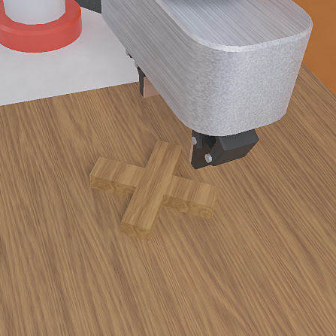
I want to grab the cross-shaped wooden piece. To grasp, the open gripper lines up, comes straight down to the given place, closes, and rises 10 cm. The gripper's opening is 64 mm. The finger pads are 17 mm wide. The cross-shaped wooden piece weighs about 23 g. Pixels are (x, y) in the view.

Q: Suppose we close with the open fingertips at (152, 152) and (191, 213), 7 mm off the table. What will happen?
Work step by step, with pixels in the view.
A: Way in: a finger hits the cross-shaped wooden piece at (203, 204).
Answer: A finger hits the cross-shaped wooden piece on the way in.
